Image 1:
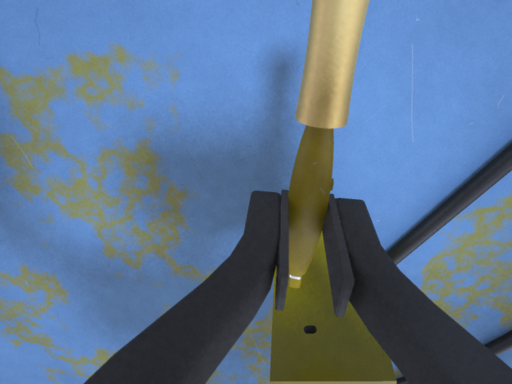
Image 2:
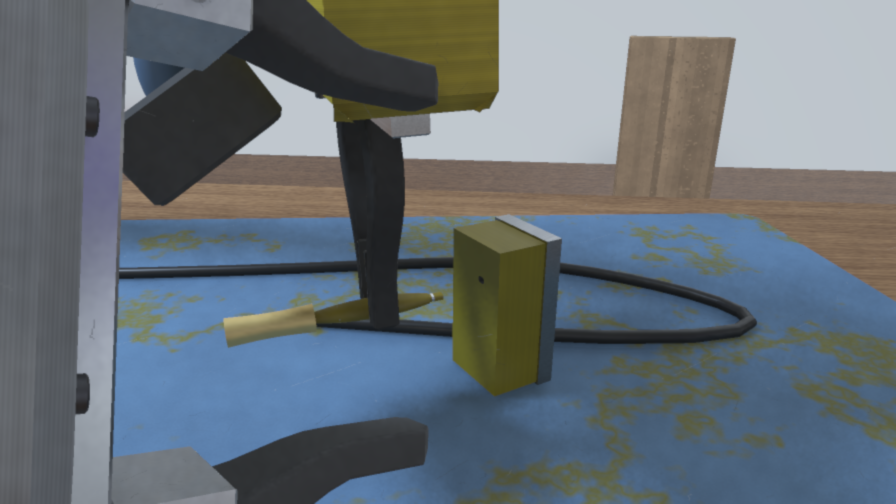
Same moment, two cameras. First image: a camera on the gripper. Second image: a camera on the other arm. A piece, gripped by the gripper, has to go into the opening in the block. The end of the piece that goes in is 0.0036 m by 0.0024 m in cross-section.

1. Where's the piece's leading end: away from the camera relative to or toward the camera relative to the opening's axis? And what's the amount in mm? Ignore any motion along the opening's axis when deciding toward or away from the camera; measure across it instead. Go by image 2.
Toward, 2.1 mm

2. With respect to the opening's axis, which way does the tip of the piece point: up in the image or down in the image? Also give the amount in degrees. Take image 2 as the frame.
Down, 4 degrees

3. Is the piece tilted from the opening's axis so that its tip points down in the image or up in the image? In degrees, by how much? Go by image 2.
Down, 4 degrees

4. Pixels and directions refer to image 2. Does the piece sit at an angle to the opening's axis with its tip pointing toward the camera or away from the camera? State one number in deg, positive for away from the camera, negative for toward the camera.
-12

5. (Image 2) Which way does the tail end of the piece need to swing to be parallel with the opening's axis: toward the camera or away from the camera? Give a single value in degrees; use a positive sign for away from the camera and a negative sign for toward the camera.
-12

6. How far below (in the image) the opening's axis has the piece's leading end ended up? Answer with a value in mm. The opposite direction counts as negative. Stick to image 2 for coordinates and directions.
2.4

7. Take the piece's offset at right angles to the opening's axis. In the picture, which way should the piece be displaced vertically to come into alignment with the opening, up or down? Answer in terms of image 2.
Up
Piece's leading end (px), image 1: (294, 284)
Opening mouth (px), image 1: (310, 329)
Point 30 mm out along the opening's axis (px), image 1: (301, 263)
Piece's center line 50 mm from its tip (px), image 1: (321, 116)
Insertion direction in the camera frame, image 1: [0.17, 0.83, 0.53]
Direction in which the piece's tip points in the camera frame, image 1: [-0.05, 0.85, 0.52]
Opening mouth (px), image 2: (481, 279)
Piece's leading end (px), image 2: (442, 295)
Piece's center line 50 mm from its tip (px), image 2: (312, 318)
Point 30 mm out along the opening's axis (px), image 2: (416, 295)
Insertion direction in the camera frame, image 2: [0.85, -0.19, 0.49]
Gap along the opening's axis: 20.3 mm
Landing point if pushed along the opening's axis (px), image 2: (485, 285)
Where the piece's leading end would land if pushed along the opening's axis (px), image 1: (300, 326)

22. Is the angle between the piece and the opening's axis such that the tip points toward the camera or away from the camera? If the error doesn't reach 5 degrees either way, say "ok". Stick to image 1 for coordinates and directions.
ok

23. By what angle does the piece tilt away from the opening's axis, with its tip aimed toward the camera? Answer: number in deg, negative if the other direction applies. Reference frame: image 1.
1
